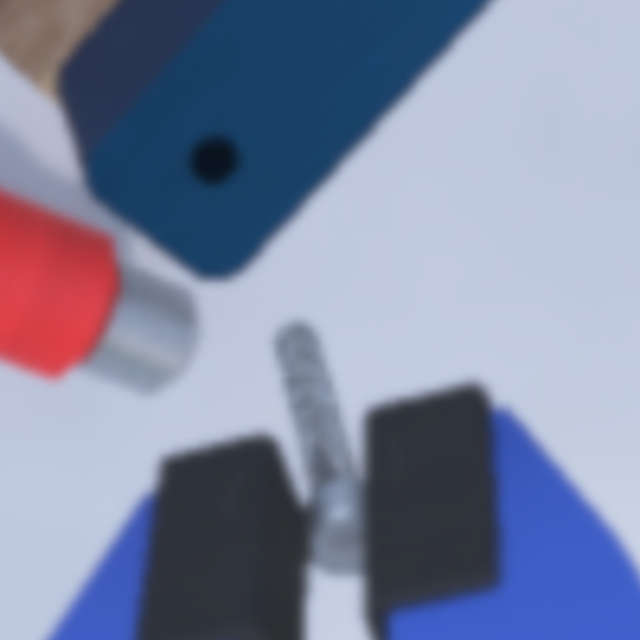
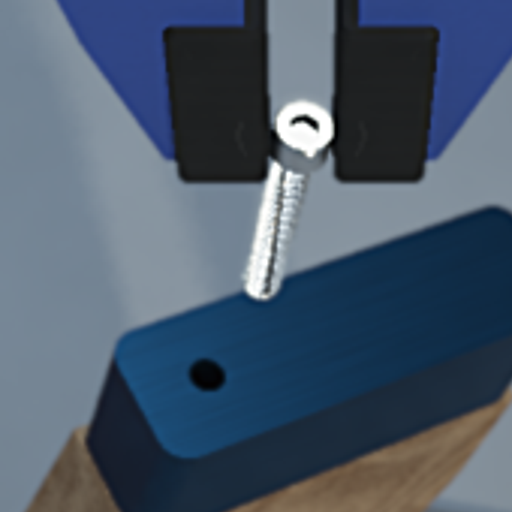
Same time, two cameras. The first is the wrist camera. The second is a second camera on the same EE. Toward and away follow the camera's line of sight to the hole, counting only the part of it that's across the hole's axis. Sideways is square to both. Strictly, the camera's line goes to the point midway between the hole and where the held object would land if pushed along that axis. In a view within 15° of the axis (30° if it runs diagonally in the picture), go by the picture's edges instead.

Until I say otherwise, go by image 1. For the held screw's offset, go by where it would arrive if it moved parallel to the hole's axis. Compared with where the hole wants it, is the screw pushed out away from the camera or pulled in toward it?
Pushed out
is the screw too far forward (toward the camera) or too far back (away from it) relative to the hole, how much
too far back, 4 mm
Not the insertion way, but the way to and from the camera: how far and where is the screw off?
4 mm too far from the camera
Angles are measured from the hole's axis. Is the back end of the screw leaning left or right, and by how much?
Left, 5°
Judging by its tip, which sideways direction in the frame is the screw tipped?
Right
